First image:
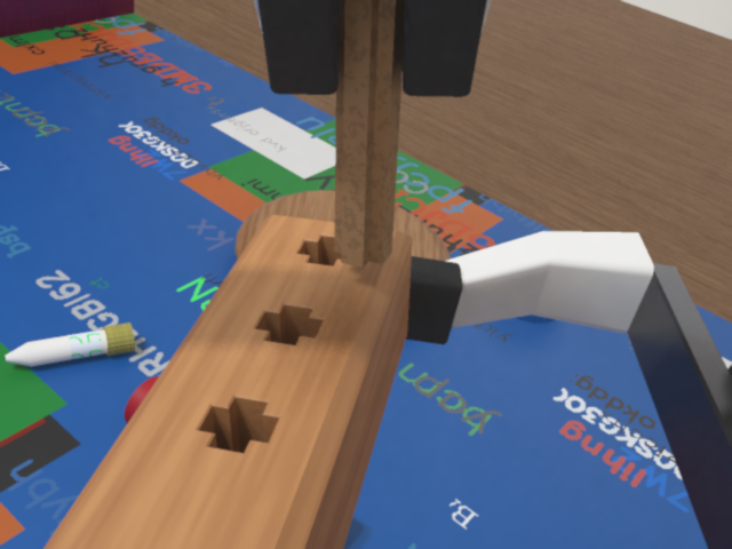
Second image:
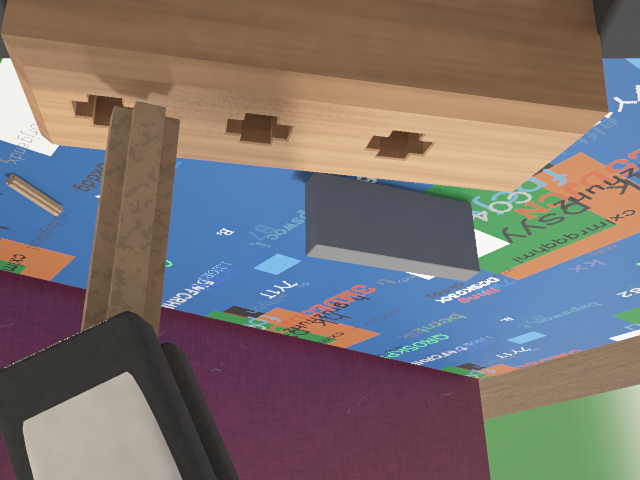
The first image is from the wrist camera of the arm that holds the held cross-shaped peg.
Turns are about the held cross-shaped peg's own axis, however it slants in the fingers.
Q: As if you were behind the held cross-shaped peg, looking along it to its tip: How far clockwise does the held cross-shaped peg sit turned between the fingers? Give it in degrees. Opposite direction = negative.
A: +24

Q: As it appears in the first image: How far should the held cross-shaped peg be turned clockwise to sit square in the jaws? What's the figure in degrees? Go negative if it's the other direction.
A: -24

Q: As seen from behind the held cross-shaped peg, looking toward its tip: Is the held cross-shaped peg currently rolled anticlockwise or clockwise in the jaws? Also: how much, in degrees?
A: 24 deg clockwise
